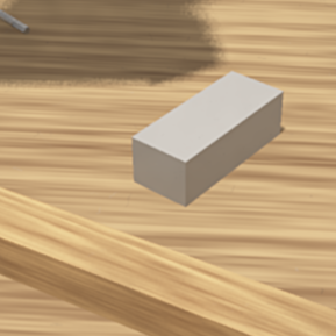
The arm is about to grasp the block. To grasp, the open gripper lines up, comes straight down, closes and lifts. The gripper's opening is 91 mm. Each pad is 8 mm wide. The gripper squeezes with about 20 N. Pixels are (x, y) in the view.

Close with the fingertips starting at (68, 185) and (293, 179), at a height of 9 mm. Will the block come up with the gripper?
No.
